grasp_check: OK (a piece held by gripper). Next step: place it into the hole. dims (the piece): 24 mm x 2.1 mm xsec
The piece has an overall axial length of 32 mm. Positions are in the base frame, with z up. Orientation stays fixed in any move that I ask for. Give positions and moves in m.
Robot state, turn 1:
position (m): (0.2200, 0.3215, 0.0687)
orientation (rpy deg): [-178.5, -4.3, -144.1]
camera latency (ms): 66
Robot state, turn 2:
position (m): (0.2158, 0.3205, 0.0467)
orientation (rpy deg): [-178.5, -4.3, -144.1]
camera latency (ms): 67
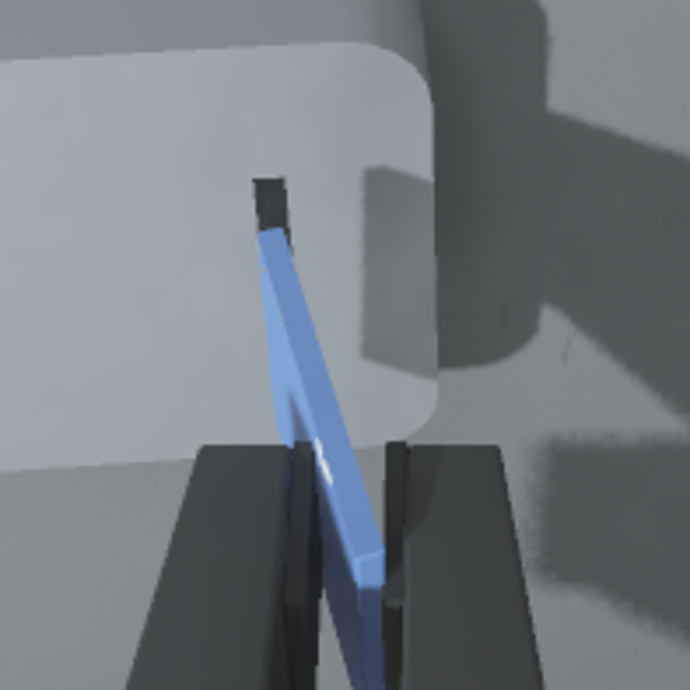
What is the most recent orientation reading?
[-178.5, -4.3, -144.1]
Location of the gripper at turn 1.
(0.2200, 0.3215, 0.0687)
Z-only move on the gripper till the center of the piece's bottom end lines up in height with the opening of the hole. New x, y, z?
(0.2158, 0.3205, 0.0352)
